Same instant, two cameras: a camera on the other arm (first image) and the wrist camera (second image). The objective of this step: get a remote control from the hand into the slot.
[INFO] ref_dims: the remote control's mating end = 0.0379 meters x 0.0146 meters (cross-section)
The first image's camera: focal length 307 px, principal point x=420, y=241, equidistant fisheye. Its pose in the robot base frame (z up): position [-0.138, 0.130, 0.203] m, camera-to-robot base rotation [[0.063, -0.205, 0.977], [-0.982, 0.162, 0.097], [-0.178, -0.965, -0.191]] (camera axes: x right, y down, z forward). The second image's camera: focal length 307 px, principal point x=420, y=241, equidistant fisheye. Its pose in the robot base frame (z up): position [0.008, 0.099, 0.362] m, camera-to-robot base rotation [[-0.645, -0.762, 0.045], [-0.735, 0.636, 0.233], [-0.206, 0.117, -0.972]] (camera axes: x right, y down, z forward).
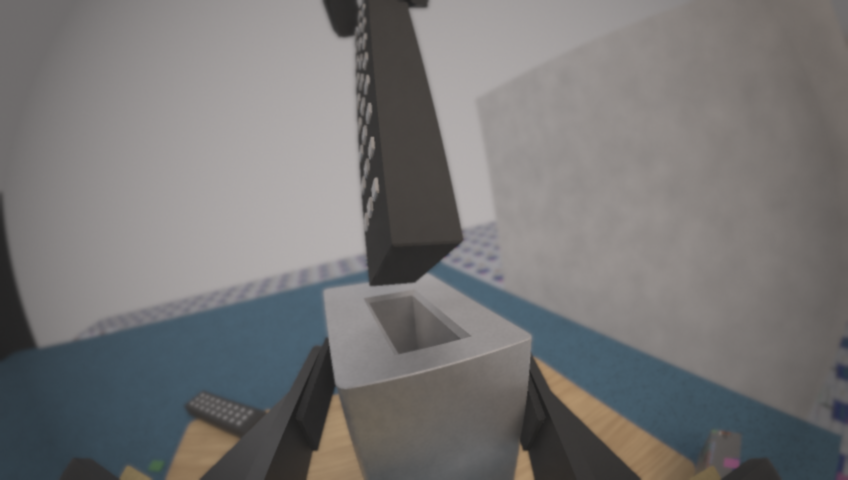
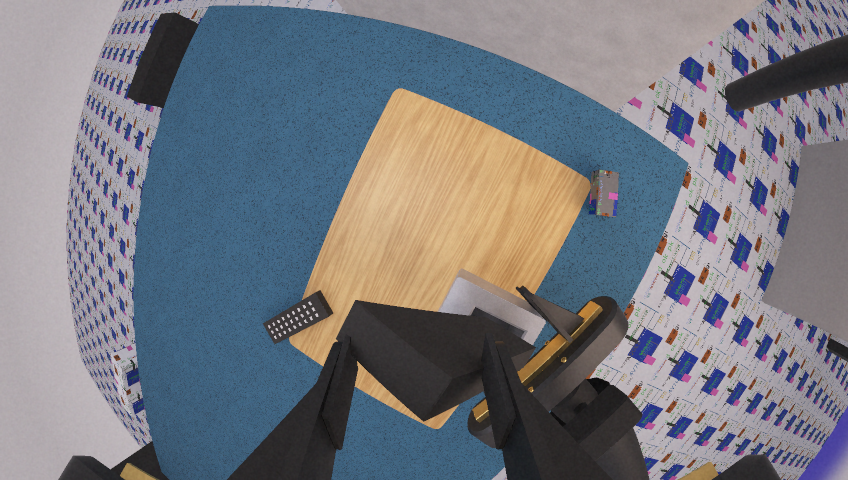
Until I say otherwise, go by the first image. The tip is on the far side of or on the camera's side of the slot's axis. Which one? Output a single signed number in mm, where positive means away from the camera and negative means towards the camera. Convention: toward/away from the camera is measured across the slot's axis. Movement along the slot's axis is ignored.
-6.7

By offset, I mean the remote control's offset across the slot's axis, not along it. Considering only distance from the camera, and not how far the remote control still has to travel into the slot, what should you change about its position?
Move it farther from the camera

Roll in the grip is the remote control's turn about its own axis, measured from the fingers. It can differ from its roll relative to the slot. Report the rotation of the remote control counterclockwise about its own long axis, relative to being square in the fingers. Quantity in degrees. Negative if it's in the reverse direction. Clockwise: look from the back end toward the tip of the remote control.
-34

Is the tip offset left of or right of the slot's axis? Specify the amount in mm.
1.1 mm right

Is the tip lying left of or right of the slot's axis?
Right

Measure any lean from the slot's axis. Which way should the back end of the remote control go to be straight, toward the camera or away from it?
Toward the camera, by 27°.

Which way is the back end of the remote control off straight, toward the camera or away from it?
Away from the camera, by 27°.
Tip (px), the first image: x=407, y=269
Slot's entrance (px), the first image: x=407, y=314
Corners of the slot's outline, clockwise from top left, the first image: x=368, y=298, x=412, y=291, x=463, y=335, x=399, y=350
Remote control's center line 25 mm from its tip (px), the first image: x=395, y=181
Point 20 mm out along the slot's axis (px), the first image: x=400, y=244
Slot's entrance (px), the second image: x=495, y=329
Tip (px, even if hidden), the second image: x=505, y=342
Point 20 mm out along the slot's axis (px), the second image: x=497, y=339
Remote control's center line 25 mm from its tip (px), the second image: x=493, y=344
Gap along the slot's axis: 14.6 mm
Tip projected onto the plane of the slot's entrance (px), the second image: x=503, y=334
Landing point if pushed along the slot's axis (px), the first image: x=412, y=323

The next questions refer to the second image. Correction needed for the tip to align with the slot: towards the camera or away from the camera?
Towards

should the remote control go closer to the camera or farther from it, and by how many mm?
closer to the camera, 5.2 mm

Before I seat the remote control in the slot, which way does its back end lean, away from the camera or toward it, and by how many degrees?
Toward the camera, by 23 degrees.

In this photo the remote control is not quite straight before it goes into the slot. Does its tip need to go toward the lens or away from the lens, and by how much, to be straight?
Toward the lens, 23°
